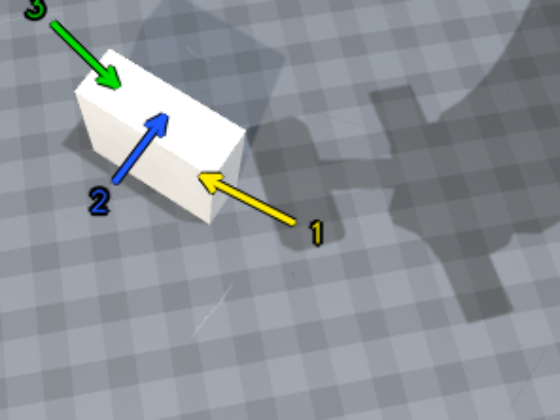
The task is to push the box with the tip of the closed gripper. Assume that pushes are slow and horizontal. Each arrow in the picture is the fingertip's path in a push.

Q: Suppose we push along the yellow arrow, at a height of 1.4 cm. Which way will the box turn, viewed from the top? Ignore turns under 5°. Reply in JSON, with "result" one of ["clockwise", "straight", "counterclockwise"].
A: {"result": "straight"}
